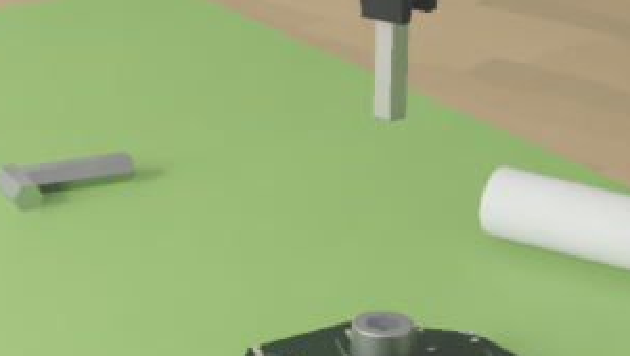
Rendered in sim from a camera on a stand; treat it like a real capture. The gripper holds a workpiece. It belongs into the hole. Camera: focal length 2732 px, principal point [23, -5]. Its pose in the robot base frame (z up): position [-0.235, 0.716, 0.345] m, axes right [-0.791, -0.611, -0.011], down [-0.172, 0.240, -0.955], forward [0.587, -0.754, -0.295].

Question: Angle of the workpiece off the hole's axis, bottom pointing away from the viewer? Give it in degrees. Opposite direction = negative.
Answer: 0

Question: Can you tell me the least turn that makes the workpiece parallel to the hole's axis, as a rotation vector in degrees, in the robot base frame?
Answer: [0, 0, 0]

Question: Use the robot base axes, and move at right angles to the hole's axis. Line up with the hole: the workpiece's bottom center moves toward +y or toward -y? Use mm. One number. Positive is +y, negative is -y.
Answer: 0

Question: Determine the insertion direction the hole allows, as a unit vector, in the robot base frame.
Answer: [0.00, 0.00, -1.00]

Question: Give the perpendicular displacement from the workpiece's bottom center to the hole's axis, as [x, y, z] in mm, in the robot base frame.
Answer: [0.0, 0.0, 0.0]

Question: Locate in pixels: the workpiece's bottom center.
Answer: [389, 116]

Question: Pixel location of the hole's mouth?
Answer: [383, 322]

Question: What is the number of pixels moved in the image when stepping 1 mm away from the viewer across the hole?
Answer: 1.6

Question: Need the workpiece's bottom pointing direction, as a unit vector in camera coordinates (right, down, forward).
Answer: [0.01, 0.95, 0.30]

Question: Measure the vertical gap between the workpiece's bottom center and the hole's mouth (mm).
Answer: 55 mm

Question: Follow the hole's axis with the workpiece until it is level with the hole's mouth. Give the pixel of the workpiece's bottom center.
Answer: [383, 322]

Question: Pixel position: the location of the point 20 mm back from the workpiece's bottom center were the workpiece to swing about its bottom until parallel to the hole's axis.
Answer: [392, 38]

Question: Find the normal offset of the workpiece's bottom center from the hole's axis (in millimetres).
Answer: 0 mm

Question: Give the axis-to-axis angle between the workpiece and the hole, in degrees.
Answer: 0 degrees
